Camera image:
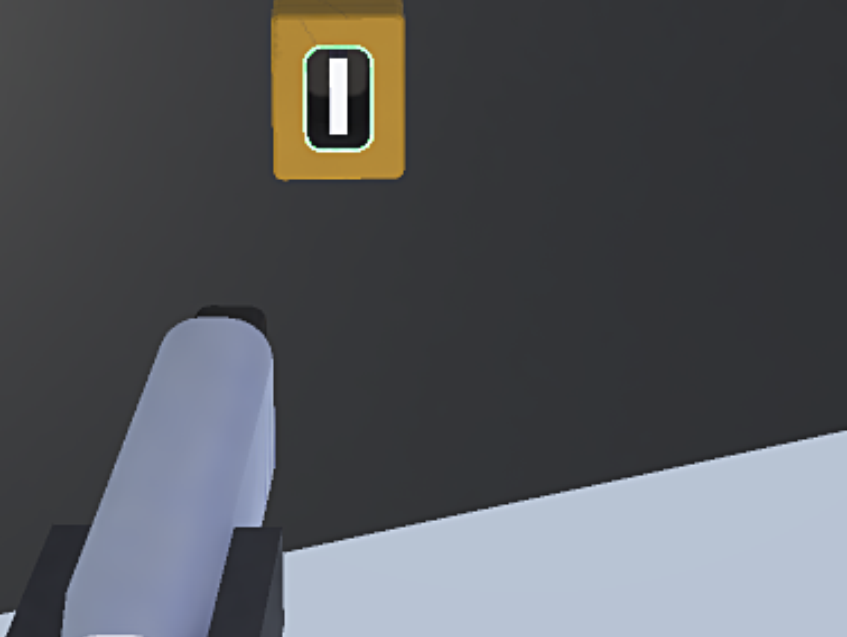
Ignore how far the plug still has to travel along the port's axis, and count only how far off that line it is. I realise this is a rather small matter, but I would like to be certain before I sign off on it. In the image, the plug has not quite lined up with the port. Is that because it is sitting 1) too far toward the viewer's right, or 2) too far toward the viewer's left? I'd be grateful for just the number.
2

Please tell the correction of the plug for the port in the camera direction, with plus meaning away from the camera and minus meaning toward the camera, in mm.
-12 mm

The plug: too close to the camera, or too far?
Too far

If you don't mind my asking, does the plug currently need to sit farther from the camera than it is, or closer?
closer

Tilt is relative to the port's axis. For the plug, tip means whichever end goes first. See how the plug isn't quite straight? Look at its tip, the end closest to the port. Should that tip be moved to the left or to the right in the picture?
Left

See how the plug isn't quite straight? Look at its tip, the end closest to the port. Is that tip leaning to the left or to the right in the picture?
Right

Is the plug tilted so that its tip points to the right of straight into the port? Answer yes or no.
yes
